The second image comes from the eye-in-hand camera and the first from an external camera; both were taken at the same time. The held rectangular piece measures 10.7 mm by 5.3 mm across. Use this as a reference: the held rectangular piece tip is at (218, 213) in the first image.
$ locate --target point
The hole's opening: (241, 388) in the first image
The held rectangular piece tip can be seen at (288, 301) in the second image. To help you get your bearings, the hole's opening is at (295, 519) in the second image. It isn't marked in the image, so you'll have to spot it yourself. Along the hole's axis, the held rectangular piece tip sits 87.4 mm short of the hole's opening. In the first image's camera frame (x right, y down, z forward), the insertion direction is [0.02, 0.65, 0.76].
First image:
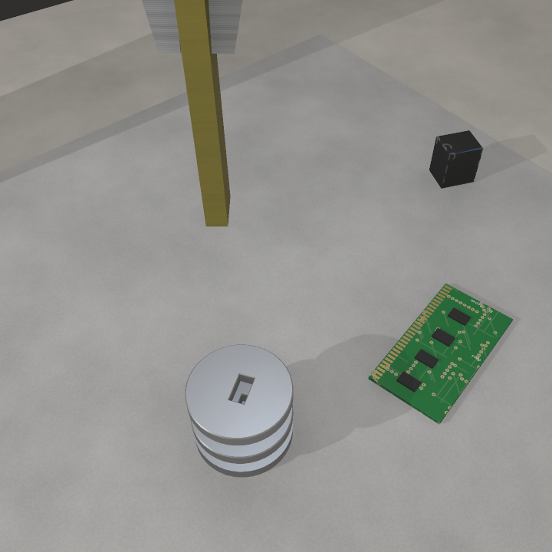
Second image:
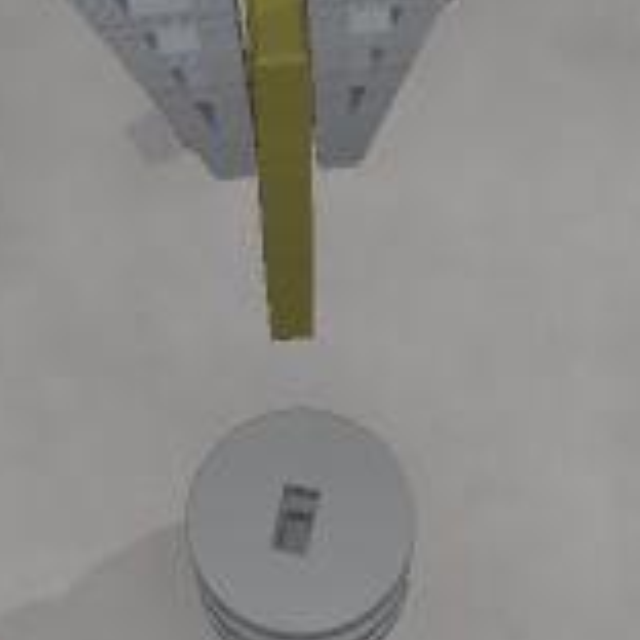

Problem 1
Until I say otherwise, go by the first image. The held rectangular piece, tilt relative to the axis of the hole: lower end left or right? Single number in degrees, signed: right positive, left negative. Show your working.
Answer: Lower end at (218, 213)
50 mm back along its center line: (196, 20)
If it were straight, that would be at (196, 20)
The difference has a component of 0.0 px left
At about 5.33 px/mm, that's 0.0 / 5.33 = 0.0 mm
Its upper end leans asin(0.0 / 50) = 0° that way
So: 0
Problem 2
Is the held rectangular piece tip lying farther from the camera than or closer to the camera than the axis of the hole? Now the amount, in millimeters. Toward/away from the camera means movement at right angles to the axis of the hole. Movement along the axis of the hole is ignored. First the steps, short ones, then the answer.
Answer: The first image: lower end at (218, 213), hole at (241, 388)
The second image: lower end at (288, 301), hole at (295, 519)
Let g be the gap along the axis, d the offset away from the first image's camera, and s the offset to the right in the first image
s ≈ -0.9 mm
In the first image it looks 43.3 mm out along the axis: 0.51 g + 0.86 d = 43.3
In the second image it looks 26.5 mm out along the axis: 0.28 g - 0.94 d - 0.18 s = 26.5
Solving: g = 88.0 mm, d = -1.8 mm
So: closer, 1.8 mm
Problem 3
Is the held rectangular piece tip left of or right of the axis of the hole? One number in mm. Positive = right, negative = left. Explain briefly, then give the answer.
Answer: Lower end at (218, 213), hole at (241, 388)
Gap along the axis ≈ 87.4 mm
Pushed straight in, it lands at (239, 393)
Its miss has a component of 2.5 px left
Scale that way ≈ 2.84 px/mm
Offset = 2.5 / 2.84 = 0.9 mm
So: -0.9
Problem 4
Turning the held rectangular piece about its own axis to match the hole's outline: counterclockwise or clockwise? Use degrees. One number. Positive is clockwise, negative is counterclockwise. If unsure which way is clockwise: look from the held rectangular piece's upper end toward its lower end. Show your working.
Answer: Across its lower end, its midline runs from (210, 213) to (226, 213)
Matched to the hole, that would run from (211, 211) to (226, 214)
So it's rolled about 18° counterclockwise
So: 18
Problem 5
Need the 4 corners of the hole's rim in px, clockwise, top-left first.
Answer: (239, 373), (254, 377), (243, 403), (228, 399)
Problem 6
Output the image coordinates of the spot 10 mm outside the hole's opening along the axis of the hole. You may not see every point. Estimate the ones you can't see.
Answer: (240, 373)
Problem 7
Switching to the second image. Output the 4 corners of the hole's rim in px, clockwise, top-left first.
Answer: (285, 484), (318, 491), (304, 554), (271, 547)
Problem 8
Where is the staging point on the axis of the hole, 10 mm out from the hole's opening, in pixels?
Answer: (294, 501)
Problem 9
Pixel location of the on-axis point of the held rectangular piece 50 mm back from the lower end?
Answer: (280, 106)
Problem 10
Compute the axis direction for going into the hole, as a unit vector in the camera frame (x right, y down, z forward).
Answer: [0.02, 0.47, 0.88]
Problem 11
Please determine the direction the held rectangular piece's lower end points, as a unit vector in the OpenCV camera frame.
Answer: [0.02, 0.47, 0.88]
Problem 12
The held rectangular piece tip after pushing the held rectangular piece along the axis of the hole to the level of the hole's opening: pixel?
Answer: (297, 508)
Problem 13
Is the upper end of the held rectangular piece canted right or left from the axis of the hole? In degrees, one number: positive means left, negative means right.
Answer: 0
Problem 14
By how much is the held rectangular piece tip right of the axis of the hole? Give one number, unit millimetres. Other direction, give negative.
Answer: 0.5
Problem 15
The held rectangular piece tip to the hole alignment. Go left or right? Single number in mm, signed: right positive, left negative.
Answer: -0.5
